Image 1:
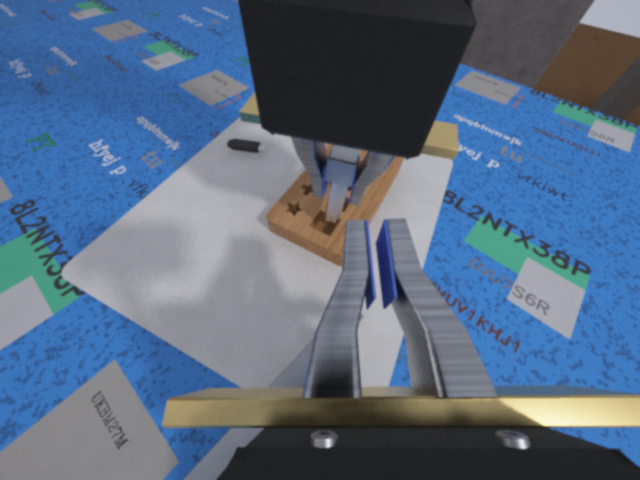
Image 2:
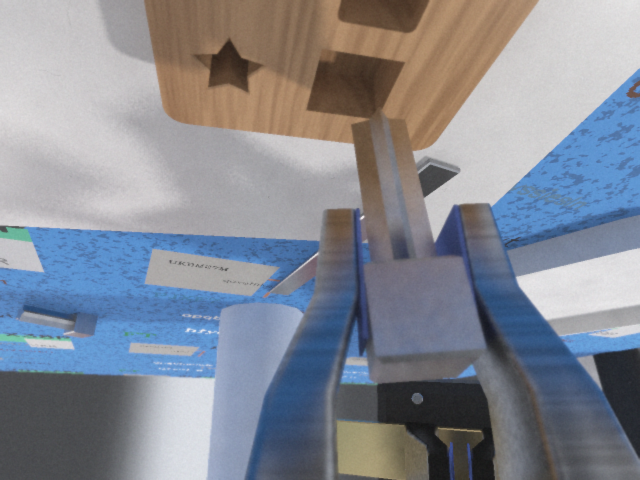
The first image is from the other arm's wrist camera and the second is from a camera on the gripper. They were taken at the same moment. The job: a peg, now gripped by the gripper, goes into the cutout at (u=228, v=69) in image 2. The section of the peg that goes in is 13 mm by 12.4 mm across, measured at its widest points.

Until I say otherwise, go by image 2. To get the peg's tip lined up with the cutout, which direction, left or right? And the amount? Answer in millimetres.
Left, 36 mm
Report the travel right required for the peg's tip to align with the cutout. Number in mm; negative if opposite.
-36
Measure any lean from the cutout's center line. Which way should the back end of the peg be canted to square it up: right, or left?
It should be canted left.
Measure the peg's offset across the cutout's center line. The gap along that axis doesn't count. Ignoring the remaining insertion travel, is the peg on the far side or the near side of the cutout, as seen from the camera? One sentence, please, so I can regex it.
It is on the far side.
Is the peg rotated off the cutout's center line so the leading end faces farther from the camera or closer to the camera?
Farther
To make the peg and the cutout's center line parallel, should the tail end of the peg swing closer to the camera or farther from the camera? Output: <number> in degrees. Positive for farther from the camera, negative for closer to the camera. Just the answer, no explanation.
5
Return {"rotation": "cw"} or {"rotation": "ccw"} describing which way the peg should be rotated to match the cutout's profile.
{"rotation": "cw"}
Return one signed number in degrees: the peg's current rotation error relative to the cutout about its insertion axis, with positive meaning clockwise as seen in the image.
-15
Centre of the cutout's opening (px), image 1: (293, 208)
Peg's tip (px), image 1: (331, 217)
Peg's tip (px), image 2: (377, 128)
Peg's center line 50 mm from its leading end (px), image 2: (414, 326)
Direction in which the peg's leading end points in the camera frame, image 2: [-0.06, -0.86, 0.50]
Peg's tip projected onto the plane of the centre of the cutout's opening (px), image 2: (373, 92)
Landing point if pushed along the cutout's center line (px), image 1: (330, 225)
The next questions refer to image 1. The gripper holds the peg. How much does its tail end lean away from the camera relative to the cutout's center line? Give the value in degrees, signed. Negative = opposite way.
4
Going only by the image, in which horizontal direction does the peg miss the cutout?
Rightward
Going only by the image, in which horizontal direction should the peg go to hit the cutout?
Leftward
